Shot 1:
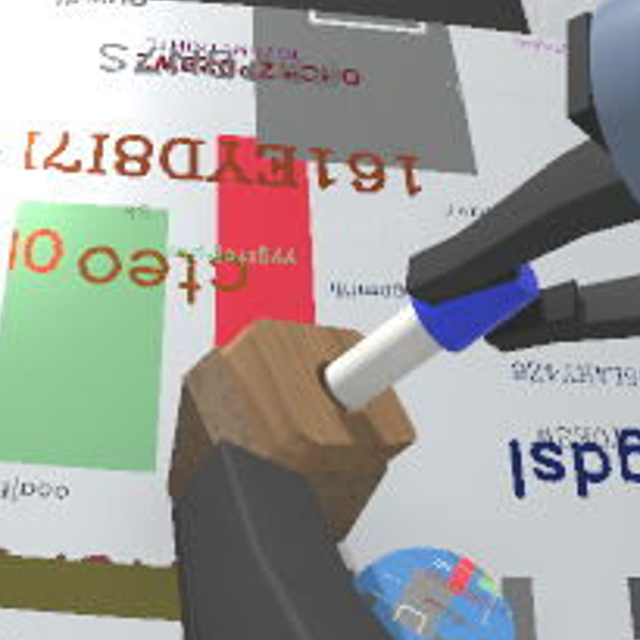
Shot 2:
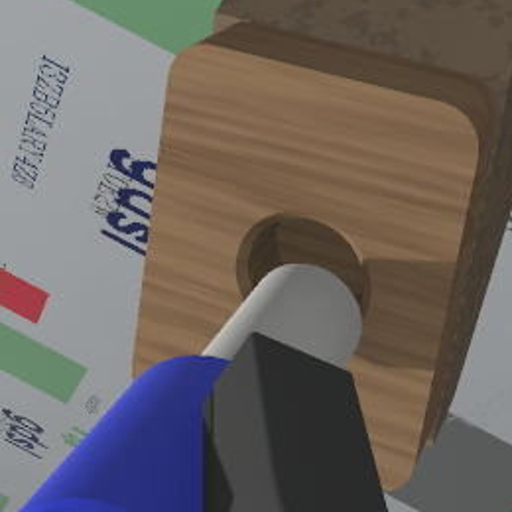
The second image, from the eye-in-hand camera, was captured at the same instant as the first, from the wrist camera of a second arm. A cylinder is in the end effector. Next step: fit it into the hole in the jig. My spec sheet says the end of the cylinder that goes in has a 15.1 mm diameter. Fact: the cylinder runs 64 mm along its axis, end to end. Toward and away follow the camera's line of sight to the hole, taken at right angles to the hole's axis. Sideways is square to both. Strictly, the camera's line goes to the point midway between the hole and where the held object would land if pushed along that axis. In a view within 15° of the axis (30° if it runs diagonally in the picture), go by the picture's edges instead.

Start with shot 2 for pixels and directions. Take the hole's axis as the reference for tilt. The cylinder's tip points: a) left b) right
a
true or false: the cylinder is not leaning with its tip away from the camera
false
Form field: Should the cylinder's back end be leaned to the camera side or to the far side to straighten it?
The back end should be leaned 3° to the far side.
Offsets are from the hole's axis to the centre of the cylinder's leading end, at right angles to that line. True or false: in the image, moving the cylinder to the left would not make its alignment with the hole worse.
True
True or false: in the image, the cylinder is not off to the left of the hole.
True
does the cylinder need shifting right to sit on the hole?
no
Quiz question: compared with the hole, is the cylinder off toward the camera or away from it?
Away from it
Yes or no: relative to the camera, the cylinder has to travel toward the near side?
Yes
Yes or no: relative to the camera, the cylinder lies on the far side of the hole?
Yes
